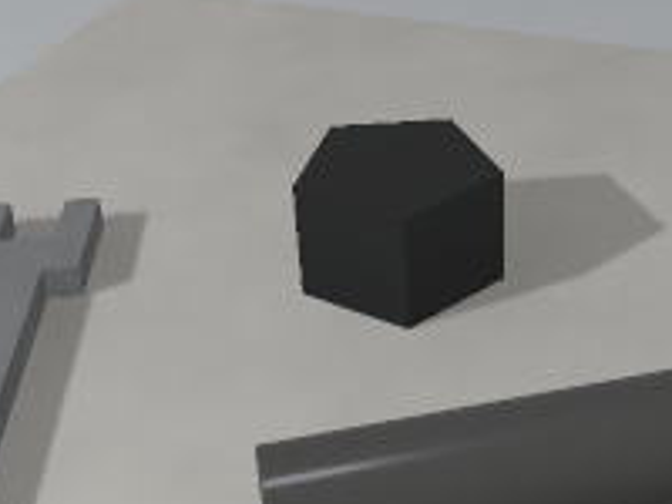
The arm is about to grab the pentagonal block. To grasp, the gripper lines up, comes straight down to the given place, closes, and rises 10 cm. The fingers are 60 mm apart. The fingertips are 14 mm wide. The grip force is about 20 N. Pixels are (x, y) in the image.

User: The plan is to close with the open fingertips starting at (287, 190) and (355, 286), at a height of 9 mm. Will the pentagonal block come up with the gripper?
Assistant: No
